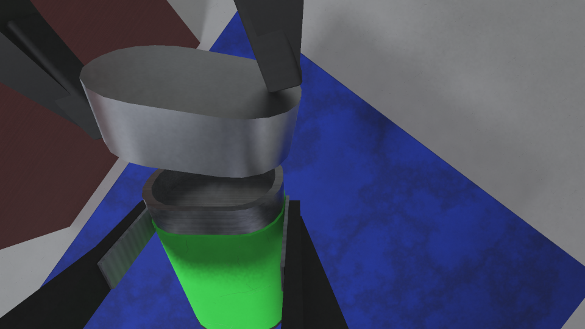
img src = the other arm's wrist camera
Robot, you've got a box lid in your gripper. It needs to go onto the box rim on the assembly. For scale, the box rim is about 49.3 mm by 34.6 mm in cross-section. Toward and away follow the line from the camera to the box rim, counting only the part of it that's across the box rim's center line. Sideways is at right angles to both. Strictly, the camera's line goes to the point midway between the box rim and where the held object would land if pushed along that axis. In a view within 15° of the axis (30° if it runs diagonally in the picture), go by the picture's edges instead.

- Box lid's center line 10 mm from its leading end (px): (204, 102)
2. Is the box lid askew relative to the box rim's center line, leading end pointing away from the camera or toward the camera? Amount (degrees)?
9° away
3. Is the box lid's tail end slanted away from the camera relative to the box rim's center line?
No
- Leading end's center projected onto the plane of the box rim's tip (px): (217, 180)
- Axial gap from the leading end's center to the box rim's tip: 19.8 mm
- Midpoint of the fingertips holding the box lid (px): (193, 107)
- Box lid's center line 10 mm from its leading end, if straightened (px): (199, 100)
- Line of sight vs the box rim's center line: 55°
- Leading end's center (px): (206, 131)
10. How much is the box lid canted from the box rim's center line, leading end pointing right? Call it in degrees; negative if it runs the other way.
-7
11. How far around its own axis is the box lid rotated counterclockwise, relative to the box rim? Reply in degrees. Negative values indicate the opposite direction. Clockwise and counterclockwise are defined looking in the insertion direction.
0
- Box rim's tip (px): (215, 177)
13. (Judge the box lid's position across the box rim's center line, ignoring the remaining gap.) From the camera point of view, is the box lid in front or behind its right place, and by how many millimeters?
In front, 2.4 mm
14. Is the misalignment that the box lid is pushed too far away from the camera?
No
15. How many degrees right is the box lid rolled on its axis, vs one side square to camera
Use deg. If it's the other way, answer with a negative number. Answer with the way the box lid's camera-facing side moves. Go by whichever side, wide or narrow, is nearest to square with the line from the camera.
-18
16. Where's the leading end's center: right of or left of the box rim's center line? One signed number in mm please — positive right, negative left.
0.4
